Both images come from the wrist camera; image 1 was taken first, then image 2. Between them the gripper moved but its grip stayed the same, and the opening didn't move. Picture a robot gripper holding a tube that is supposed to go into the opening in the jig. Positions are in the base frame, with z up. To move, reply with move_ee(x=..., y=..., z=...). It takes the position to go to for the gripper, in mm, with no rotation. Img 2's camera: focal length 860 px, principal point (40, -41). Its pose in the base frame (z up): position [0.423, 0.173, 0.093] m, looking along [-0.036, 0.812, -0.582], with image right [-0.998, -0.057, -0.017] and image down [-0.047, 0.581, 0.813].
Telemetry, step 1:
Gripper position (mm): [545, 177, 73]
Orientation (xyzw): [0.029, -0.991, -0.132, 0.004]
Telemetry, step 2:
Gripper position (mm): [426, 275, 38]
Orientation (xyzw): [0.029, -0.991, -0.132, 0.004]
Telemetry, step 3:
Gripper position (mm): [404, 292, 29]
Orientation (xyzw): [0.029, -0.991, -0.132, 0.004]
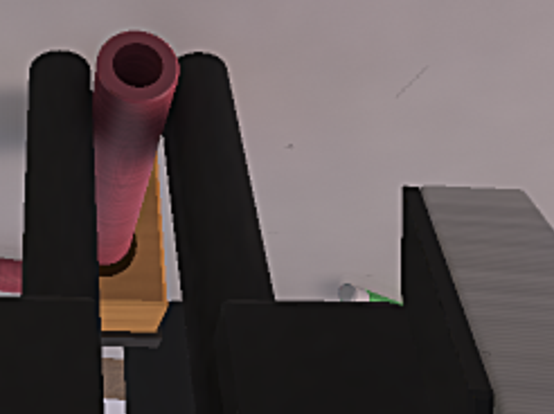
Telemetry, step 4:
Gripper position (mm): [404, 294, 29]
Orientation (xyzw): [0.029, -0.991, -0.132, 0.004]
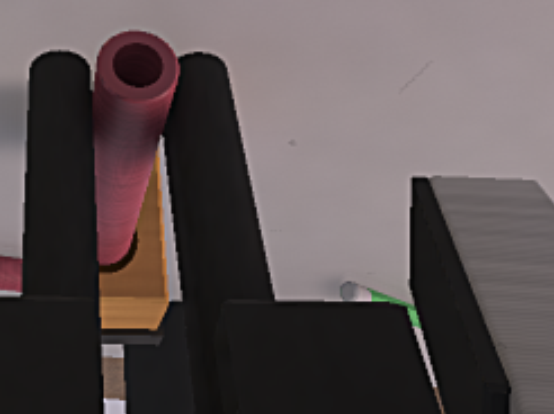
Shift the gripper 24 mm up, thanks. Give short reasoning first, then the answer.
Now at [404, 294, 29]
Move by [0, 0, 24]
x: 404 + 0 = 404
y: 294 + 0 = 294
z: 29 + 24 = 53
Final answer: move_ee(x=404, y=294, z=53)

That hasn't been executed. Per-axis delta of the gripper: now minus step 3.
[0, 2, 0]

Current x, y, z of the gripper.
[404, 294, 29]
